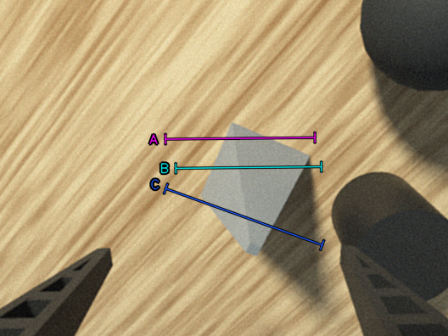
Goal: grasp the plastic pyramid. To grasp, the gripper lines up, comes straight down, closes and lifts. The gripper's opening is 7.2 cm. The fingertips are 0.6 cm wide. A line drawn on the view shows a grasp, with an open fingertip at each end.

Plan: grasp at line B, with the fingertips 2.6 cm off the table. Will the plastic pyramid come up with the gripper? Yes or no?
No
